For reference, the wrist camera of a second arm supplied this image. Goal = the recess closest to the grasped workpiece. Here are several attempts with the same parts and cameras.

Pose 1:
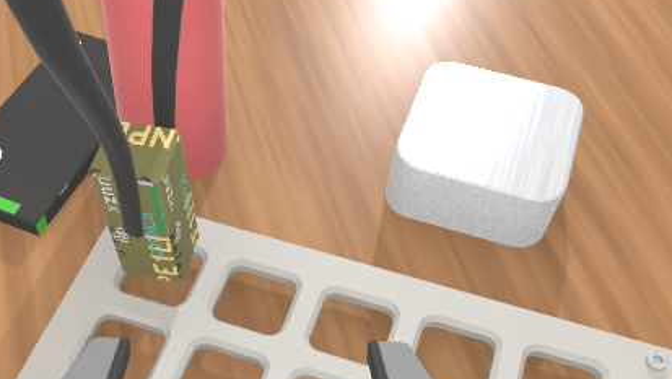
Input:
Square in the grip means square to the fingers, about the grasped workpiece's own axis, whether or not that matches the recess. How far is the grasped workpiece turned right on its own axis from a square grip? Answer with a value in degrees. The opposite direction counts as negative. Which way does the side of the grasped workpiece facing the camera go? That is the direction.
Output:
+5

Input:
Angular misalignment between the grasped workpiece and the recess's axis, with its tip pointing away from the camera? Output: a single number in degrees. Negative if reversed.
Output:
+1

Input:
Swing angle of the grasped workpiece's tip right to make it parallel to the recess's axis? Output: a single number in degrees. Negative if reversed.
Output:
-5

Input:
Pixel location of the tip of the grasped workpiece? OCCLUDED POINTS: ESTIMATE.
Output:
[161, 252]

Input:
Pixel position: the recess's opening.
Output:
[161, 269]

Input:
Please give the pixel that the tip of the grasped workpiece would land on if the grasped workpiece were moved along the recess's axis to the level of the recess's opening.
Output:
[163, 268]

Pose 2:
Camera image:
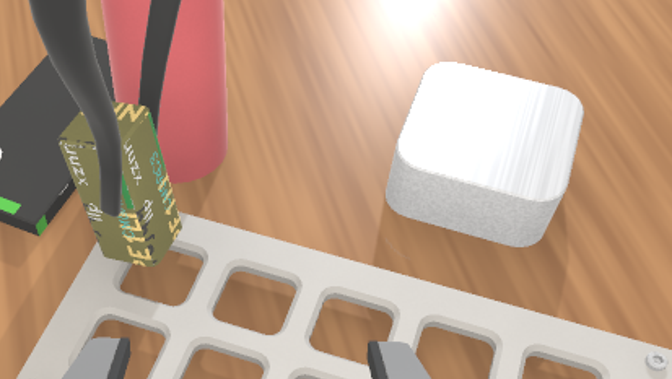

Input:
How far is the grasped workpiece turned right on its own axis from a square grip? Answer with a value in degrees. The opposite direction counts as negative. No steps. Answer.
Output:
-2

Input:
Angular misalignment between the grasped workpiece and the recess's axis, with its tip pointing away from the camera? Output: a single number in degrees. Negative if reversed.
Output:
-8

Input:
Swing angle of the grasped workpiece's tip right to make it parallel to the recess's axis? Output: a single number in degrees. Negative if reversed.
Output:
-7

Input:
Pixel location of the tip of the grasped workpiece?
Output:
[143, 242]

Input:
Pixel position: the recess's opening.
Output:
[161, 269]

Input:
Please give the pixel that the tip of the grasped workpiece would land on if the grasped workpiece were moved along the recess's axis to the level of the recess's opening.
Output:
[145, 258]

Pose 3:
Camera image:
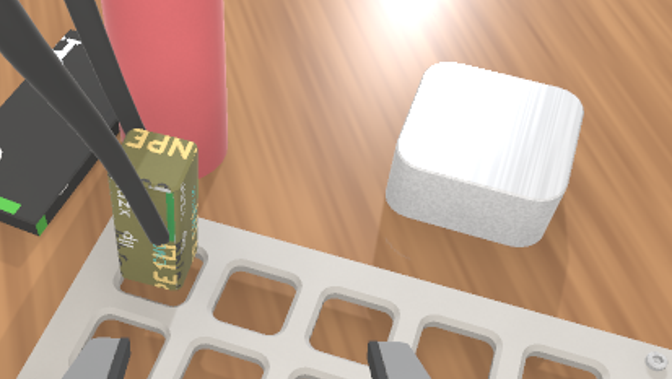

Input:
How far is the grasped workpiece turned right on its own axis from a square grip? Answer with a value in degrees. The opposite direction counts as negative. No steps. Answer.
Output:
-20

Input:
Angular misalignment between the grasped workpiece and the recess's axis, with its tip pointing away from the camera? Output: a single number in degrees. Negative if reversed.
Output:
0

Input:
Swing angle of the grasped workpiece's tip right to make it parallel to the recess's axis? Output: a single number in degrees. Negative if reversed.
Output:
+3

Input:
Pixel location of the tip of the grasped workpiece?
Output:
[159, 262]

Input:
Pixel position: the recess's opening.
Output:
[161, 269]

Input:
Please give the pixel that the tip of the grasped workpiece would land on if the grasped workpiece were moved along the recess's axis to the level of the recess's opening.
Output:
[160, 268]

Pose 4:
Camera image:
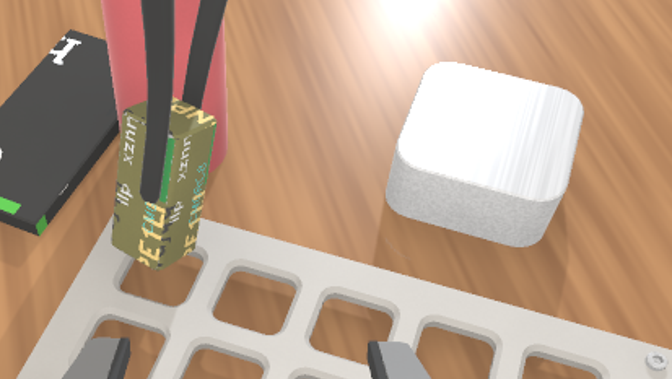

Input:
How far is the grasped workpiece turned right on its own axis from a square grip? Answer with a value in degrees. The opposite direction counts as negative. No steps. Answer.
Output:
-16

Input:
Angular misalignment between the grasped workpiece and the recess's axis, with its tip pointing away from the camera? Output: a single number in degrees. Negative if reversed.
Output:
-15

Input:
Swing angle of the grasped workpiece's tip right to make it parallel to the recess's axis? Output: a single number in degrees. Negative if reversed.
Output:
+13

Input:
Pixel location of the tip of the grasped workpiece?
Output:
[153, 247]

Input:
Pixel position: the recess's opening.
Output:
[161, 269]

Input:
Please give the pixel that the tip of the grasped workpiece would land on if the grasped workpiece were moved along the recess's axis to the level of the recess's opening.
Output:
[155, 263]

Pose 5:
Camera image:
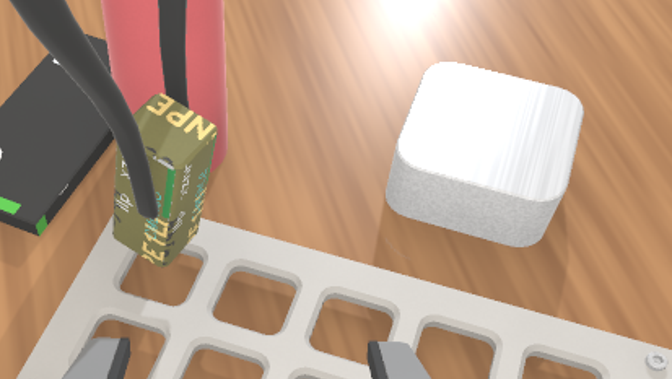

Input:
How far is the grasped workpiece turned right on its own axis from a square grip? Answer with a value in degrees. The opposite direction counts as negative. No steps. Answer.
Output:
-13

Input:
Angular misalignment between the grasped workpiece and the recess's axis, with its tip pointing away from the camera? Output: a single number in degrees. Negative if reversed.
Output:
+4

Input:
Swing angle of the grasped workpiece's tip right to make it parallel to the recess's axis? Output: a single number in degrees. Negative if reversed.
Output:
+9

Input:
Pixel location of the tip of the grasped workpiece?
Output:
[155, 233]

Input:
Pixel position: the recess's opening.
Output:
[161, 269]

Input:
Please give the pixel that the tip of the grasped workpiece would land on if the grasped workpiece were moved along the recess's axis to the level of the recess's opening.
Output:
[159, 262]

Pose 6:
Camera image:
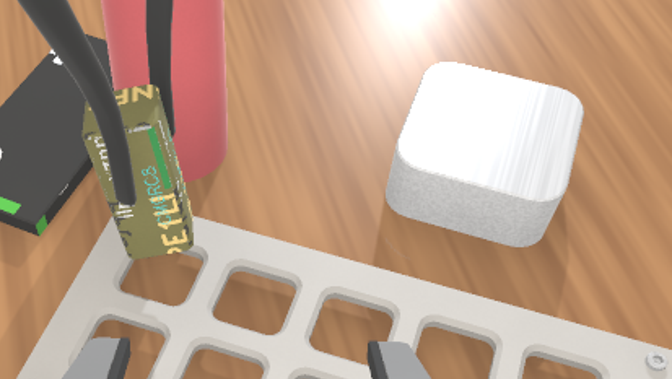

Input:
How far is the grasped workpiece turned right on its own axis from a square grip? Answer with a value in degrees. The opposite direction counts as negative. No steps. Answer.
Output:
+25

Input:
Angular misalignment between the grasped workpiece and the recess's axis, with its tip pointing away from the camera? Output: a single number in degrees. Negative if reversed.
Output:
-9

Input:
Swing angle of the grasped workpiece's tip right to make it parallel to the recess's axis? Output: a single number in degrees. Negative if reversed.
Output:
-8

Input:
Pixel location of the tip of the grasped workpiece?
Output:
[161, 234]

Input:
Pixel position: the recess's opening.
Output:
[161, 269]

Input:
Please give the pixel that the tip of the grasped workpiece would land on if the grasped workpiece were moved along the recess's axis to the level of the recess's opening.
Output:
[164, 264]

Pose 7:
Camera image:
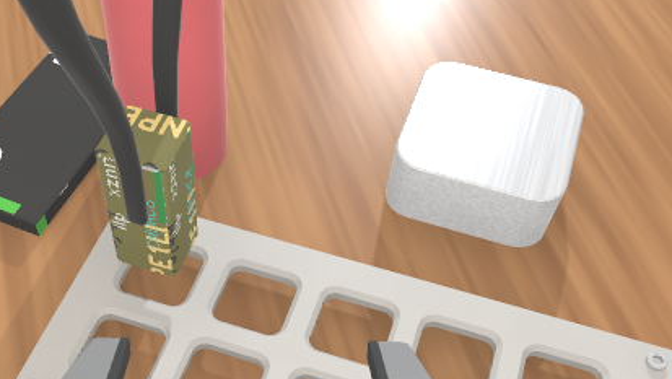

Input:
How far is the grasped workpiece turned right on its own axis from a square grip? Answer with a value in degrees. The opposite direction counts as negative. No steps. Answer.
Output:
0

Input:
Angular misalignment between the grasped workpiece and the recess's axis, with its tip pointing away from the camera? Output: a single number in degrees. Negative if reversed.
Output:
0

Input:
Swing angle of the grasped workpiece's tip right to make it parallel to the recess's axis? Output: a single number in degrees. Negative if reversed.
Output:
0

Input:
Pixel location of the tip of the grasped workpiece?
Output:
[158, 245]

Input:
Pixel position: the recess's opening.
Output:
[161, 269]

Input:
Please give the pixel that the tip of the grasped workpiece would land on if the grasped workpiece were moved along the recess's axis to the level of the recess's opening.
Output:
[161, 269]
